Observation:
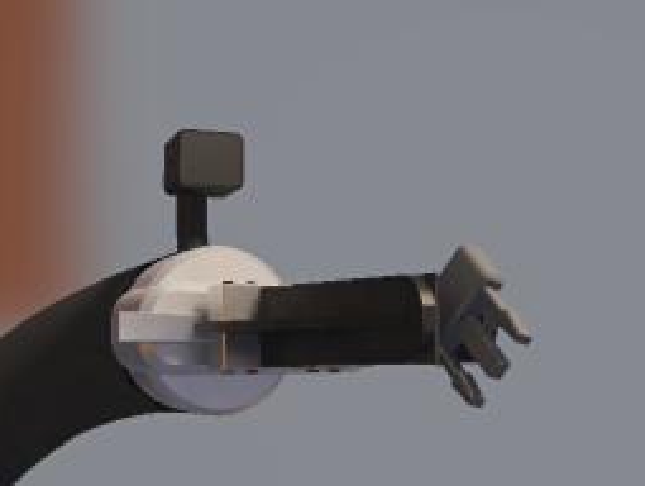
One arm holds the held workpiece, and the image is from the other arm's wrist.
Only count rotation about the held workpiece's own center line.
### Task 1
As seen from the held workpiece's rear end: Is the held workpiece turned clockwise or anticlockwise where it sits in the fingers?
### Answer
anticlockwise

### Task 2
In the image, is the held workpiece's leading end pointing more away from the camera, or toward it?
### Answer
toward

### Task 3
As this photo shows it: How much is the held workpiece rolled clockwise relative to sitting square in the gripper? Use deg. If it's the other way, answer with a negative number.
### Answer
18

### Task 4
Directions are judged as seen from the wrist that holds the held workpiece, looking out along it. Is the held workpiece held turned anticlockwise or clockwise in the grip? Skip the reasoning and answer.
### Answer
anticlockwise
